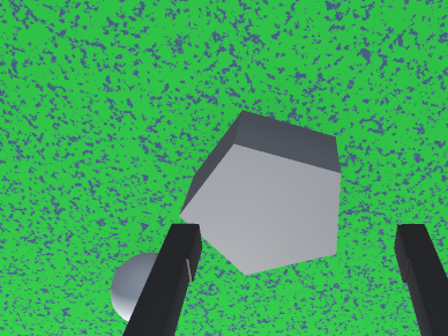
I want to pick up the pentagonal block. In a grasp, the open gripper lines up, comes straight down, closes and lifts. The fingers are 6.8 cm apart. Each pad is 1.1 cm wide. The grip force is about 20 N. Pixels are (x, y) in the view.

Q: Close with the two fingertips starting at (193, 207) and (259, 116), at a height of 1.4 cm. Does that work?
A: Yes.
